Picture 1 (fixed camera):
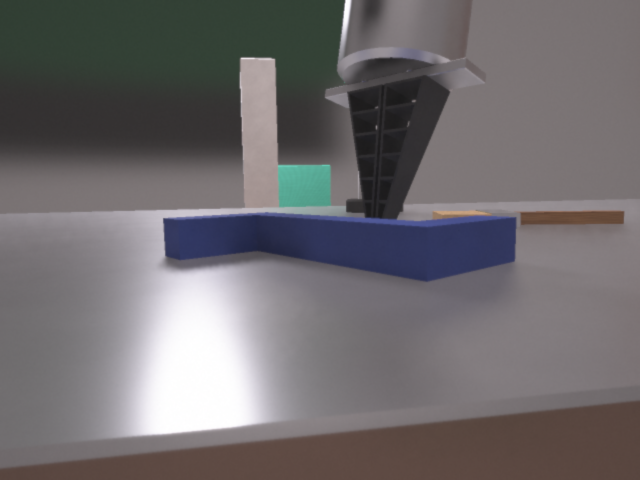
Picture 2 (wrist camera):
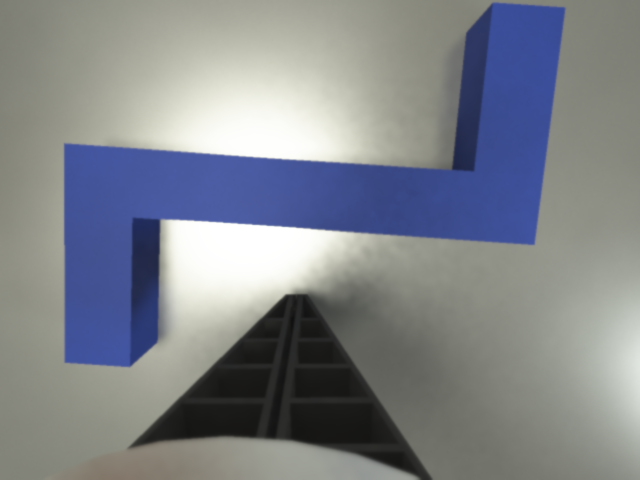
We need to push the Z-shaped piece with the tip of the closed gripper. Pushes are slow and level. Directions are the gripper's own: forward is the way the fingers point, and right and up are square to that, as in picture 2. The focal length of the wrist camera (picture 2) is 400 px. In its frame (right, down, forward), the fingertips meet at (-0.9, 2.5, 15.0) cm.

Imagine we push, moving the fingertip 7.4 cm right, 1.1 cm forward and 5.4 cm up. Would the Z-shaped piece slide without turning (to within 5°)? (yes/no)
no
